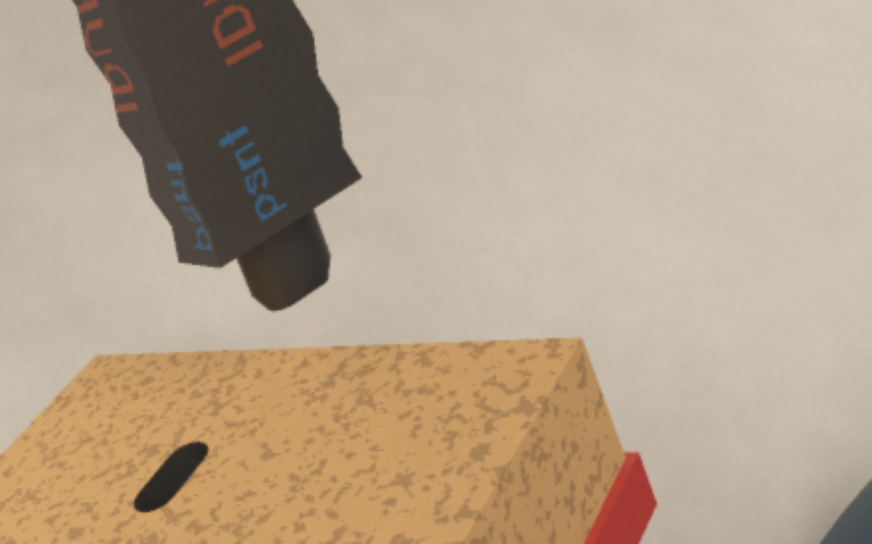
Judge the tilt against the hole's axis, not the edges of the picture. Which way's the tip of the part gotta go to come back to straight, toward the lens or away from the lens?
Away

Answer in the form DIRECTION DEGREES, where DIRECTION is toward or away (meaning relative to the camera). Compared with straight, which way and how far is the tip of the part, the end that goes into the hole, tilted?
toward 3

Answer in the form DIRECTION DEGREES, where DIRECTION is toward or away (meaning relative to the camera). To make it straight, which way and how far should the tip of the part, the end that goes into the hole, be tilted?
away 3

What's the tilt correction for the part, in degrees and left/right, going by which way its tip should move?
6° right

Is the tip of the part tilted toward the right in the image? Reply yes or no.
no

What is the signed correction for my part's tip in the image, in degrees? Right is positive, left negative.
6°

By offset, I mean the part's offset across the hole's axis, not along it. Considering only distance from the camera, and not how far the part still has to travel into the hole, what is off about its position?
It is too far from the camera

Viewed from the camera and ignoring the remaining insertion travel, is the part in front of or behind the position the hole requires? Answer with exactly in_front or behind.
behind

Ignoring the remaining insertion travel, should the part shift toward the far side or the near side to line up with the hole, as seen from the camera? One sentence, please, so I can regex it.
It should shift toward the near side.

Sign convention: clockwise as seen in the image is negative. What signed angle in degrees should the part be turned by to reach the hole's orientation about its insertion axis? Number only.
17

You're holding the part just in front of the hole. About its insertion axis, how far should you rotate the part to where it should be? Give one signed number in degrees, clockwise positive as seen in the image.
-17°

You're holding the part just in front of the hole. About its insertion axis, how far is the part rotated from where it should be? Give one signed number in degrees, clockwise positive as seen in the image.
+17°

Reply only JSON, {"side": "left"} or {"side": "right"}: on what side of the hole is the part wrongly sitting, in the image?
{"side": "right"}

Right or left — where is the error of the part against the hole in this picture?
Right
